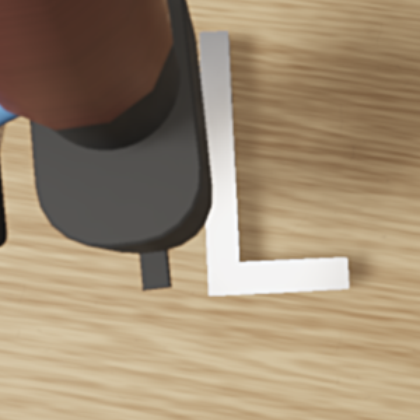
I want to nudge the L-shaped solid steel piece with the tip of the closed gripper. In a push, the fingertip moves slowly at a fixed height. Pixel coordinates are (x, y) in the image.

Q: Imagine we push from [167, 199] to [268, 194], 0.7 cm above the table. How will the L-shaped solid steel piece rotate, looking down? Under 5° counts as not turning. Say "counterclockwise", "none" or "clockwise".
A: none
